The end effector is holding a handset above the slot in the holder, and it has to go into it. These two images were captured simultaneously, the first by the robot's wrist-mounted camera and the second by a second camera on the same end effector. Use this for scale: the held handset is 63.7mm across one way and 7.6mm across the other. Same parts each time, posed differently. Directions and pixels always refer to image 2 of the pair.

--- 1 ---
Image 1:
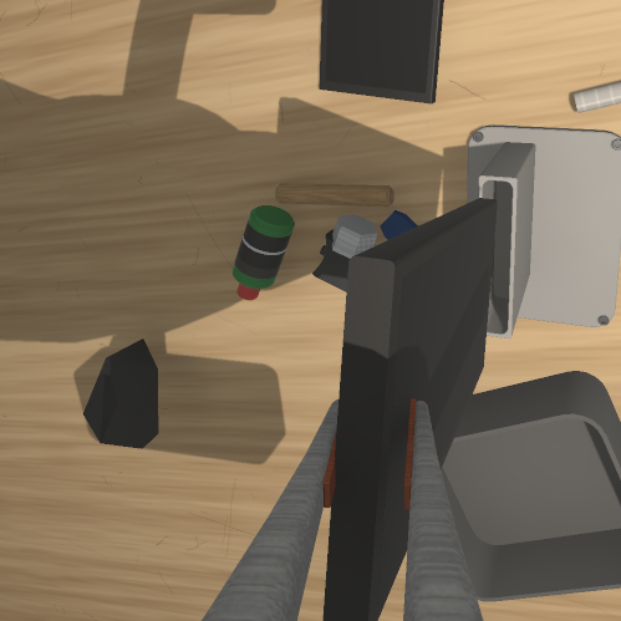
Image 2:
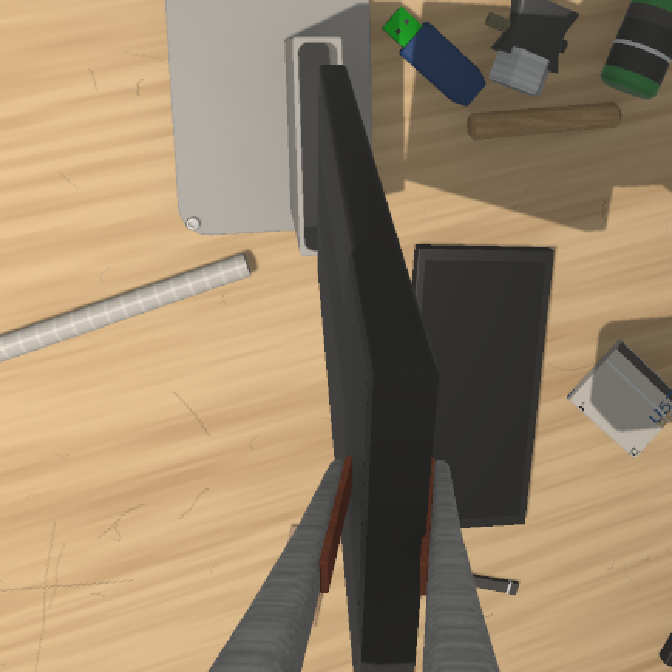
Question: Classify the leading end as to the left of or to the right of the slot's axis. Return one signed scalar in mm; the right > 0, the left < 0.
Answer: 0.4

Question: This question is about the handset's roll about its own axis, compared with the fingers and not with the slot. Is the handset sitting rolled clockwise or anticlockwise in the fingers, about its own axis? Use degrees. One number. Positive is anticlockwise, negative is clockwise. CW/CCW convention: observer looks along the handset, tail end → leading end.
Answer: -4

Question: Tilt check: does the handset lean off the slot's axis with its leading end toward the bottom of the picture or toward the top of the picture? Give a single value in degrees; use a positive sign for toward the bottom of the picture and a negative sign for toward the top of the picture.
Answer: -13

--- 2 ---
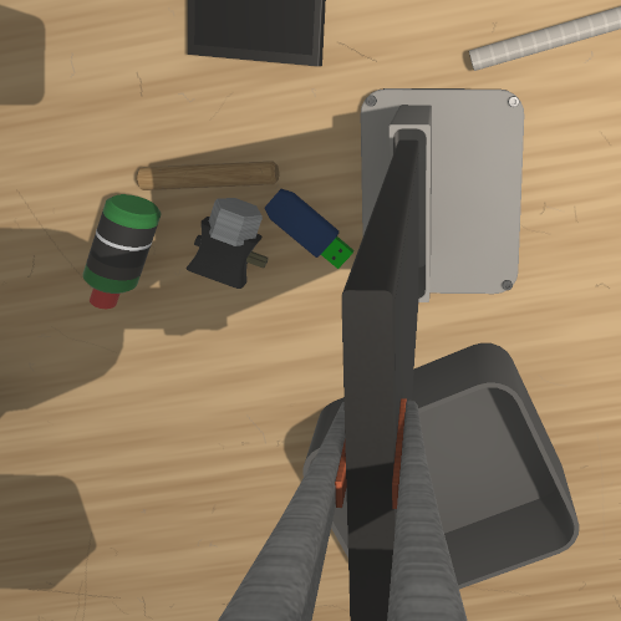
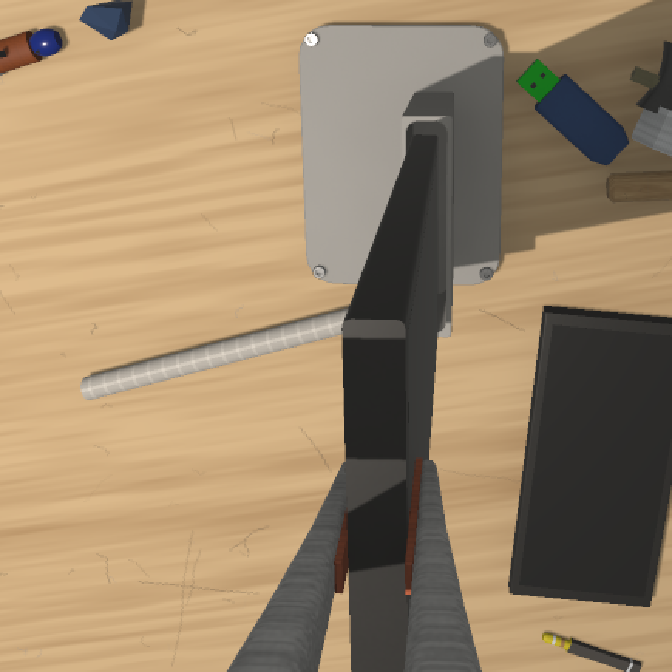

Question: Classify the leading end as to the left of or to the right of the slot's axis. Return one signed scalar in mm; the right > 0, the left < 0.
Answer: 0.0

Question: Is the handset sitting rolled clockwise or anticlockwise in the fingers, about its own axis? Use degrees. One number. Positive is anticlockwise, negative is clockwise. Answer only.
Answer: 0

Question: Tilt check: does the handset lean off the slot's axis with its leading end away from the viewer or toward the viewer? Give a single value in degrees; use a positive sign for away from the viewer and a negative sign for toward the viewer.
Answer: 0

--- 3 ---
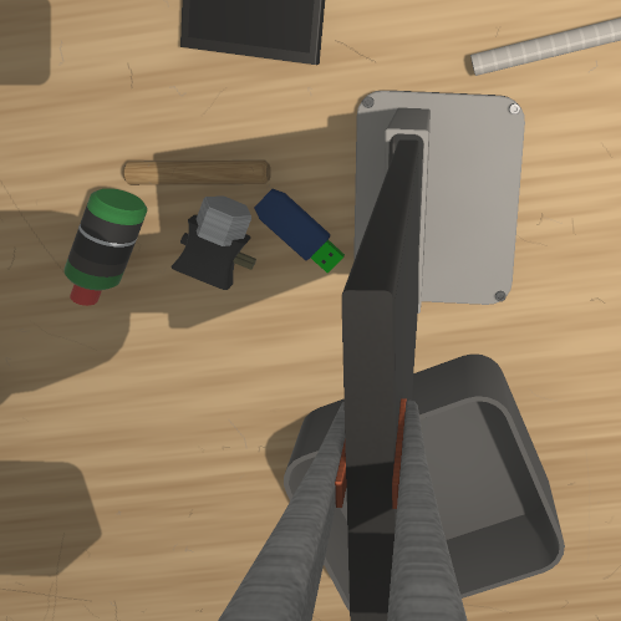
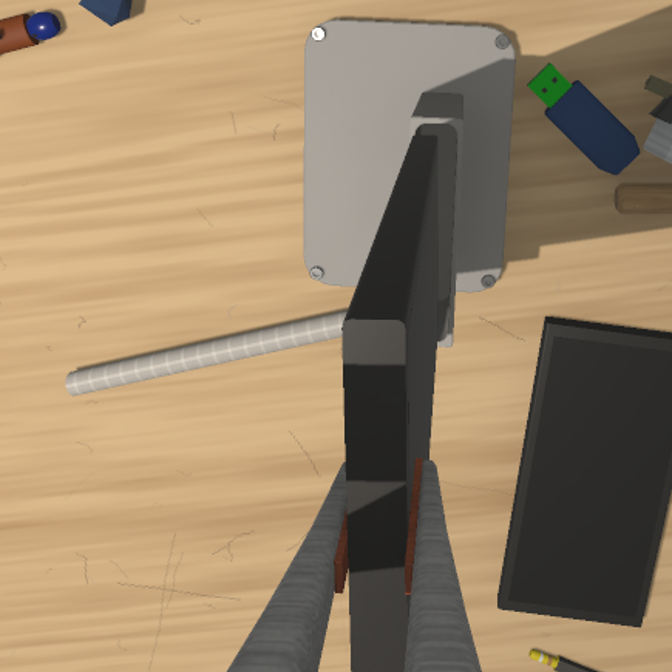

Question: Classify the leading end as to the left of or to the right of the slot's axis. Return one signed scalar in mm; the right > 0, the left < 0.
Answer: -1.9

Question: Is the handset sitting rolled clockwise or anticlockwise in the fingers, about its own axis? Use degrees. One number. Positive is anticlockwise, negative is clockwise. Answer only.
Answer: 0

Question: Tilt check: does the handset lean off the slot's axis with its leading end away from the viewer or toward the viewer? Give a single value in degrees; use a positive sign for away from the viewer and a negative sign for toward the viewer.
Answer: 0

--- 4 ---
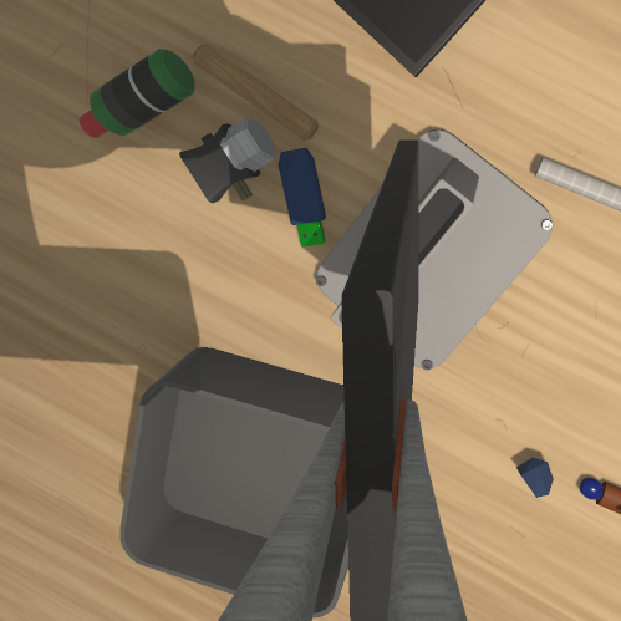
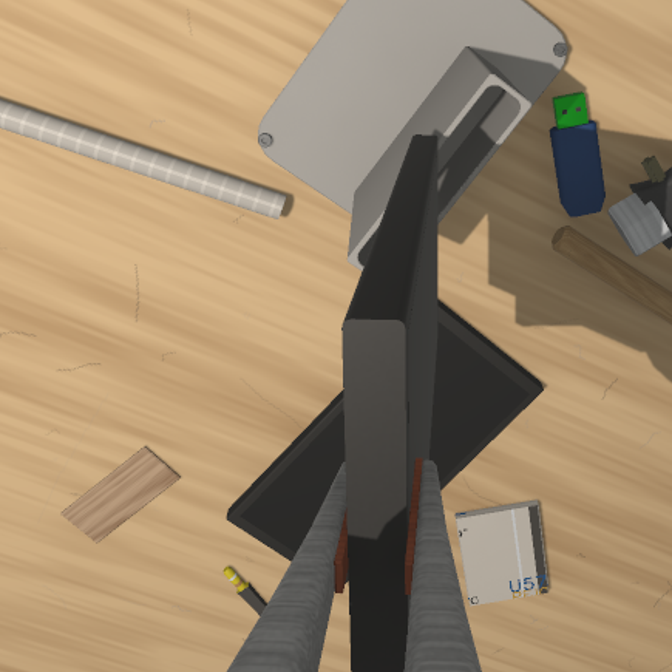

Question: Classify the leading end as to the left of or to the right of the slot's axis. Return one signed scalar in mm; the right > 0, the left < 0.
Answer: -6.8

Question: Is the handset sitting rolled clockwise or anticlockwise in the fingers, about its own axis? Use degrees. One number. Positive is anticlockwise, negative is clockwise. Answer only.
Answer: 0

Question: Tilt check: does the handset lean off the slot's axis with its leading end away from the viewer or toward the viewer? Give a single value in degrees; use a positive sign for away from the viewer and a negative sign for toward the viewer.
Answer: 5

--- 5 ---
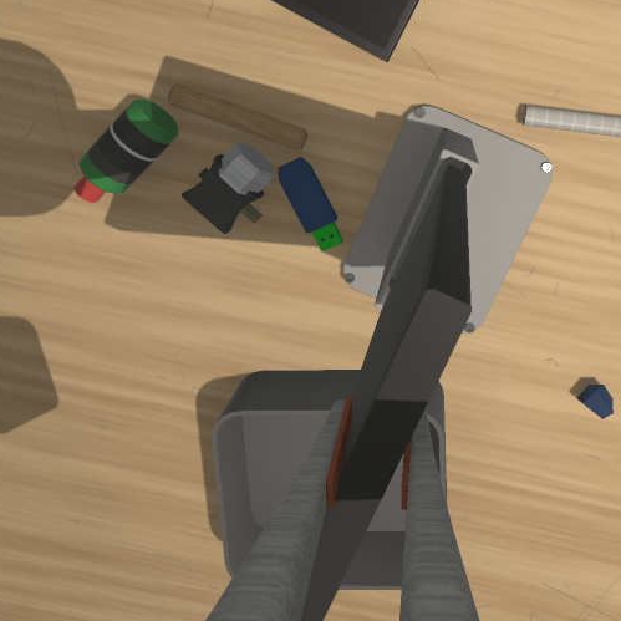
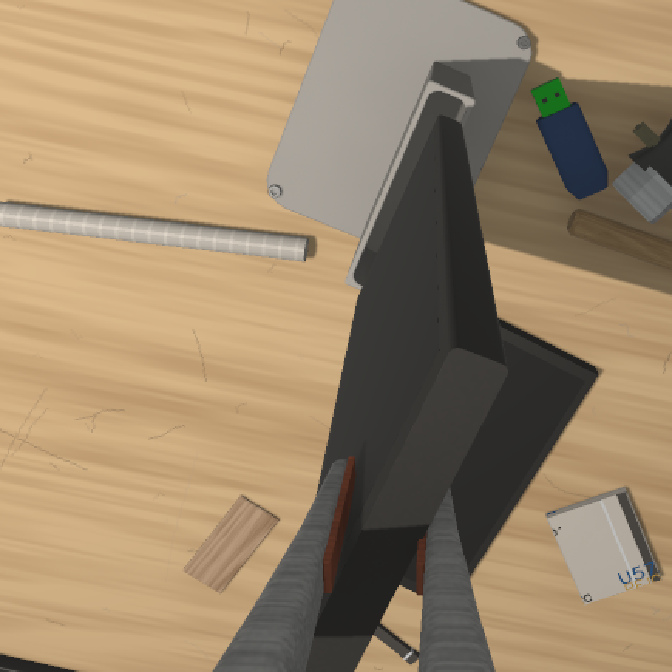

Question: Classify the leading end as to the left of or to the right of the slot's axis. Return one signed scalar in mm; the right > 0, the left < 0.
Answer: 1.2

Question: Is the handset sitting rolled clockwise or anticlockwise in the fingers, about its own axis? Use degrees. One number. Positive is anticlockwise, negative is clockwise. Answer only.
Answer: -24

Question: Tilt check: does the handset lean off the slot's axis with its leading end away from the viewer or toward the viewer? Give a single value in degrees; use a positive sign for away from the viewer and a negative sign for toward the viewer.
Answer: -2
